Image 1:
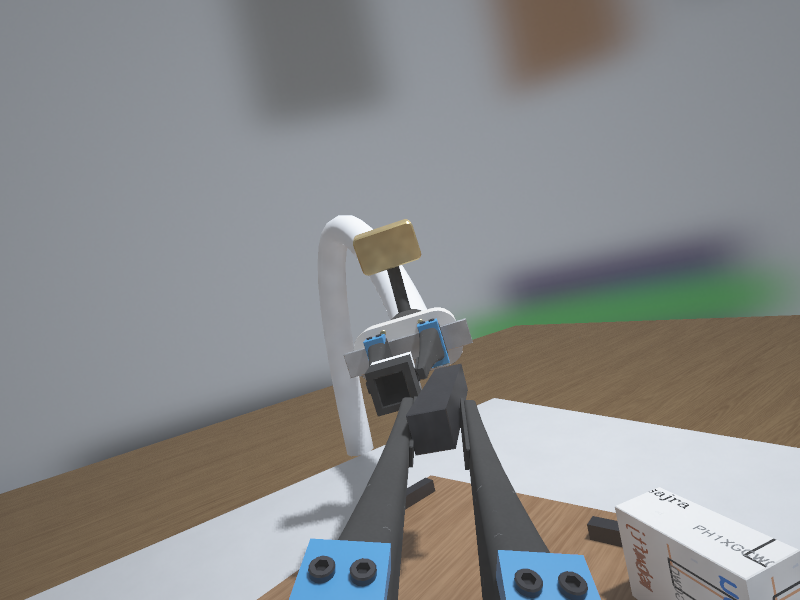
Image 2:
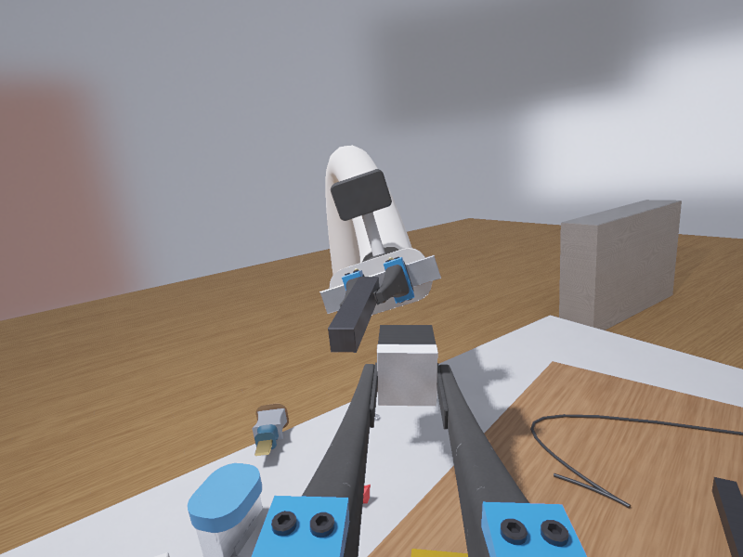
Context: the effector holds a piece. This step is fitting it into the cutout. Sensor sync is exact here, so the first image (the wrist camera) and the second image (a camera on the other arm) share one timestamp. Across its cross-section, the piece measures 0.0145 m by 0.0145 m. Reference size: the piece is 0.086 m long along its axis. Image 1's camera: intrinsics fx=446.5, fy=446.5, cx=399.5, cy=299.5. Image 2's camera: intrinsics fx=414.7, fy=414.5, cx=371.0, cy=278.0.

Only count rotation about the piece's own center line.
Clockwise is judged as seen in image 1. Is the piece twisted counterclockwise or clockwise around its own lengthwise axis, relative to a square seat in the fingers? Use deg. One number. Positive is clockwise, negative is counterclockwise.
-15.0
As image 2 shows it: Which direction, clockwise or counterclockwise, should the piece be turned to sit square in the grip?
counterclockwise
